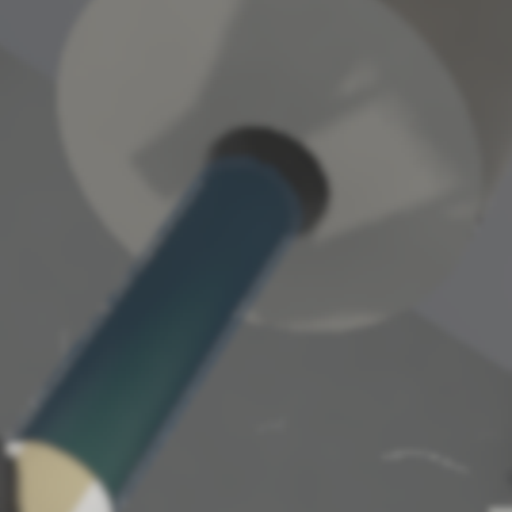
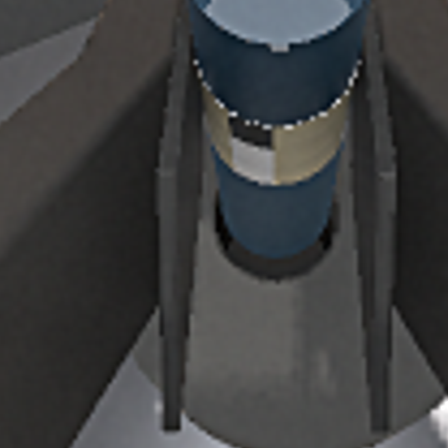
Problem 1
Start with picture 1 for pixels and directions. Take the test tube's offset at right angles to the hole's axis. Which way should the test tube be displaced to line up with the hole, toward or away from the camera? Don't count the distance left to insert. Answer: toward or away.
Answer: toward
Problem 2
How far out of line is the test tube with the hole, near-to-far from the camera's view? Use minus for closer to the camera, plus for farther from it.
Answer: +1 mm
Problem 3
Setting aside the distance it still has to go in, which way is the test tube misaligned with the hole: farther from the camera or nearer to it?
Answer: Farther
